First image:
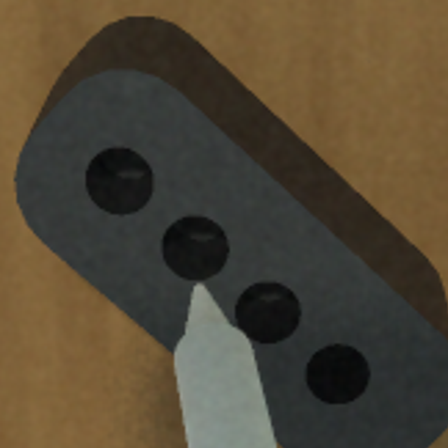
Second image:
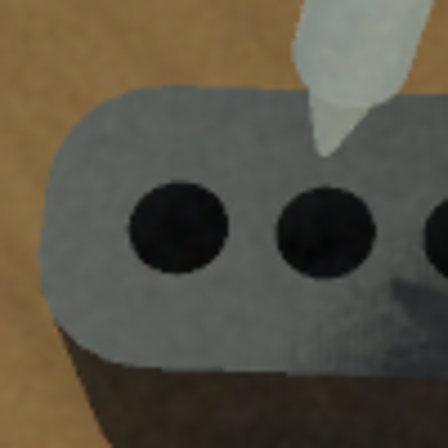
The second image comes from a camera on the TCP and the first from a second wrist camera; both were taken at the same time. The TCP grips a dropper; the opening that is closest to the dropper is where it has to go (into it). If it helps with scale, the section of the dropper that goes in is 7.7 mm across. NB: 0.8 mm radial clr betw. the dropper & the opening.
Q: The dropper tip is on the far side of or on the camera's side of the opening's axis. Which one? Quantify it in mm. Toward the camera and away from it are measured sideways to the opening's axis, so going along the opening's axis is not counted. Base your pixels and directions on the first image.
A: camera's side, 0.4 mm
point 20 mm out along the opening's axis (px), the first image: [188, 297]
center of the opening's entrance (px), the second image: [325, 232]
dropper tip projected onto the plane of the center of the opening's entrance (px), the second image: [335, 223]
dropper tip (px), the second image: [324, 148]
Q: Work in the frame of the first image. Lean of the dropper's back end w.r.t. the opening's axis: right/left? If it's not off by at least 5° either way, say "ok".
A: right
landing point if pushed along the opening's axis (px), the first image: [204, 247]
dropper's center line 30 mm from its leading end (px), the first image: [222, 402]
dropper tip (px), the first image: [199, 289]
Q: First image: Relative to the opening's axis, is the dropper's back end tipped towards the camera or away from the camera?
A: away
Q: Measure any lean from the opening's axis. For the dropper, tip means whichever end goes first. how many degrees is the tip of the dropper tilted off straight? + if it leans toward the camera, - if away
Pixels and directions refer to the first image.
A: +5°
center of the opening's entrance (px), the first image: [195, 248]
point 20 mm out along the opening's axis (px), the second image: [312, 146]
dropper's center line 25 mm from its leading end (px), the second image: [361, 23]
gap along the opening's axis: 17.5 mm
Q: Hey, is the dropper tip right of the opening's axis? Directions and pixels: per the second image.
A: yes
